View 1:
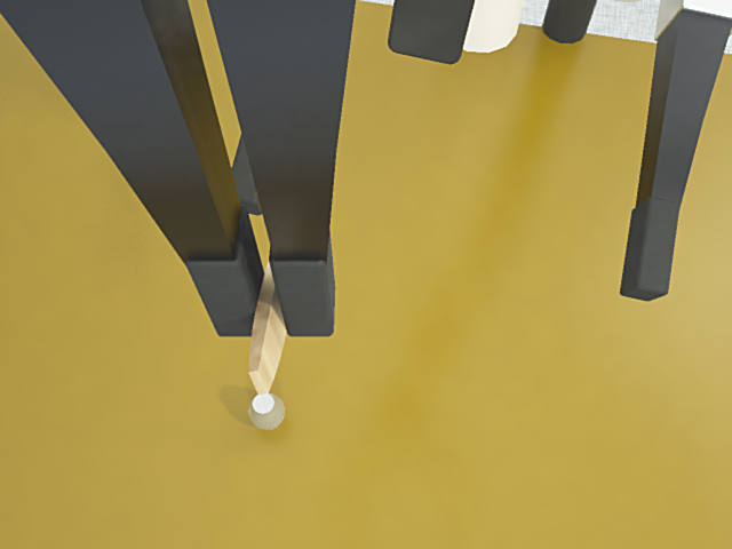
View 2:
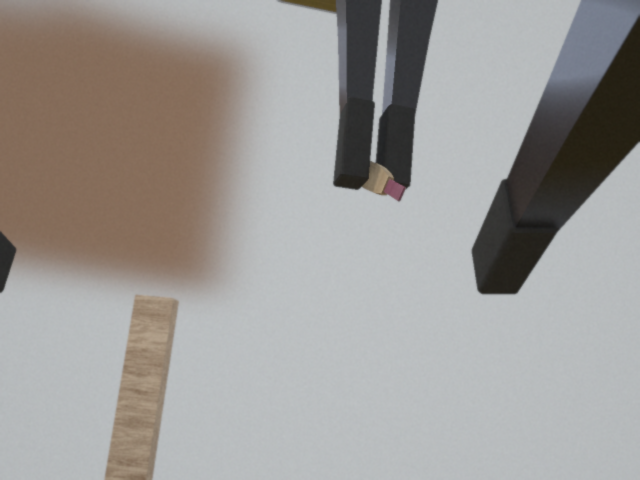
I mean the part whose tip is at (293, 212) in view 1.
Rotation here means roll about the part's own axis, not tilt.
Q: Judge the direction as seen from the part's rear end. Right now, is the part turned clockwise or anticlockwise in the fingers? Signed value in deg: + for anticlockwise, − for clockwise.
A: 13

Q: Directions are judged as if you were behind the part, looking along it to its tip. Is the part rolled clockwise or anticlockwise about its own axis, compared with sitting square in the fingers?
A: anticlockwise

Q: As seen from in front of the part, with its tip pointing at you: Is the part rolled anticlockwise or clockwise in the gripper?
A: clockwise

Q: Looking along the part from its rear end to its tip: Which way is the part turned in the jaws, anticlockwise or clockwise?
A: anticlockwise

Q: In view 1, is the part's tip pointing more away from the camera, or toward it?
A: away

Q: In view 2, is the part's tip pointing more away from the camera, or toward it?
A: toward
